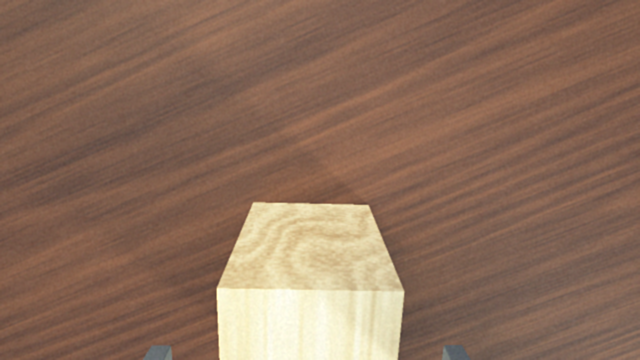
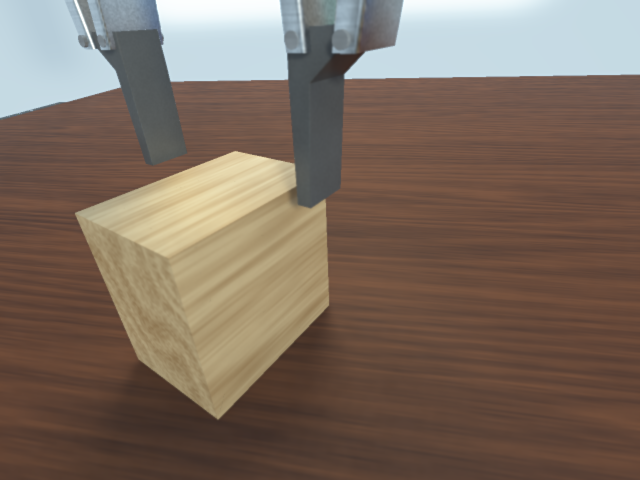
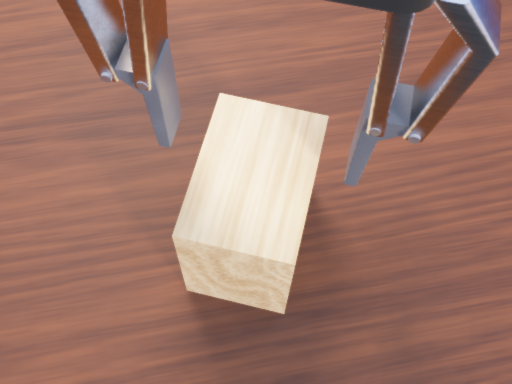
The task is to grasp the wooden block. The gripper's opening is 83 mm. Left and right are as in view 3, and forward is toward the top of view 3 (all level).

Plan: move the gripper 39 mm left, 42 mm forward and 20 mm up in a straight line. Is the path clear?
Yes.
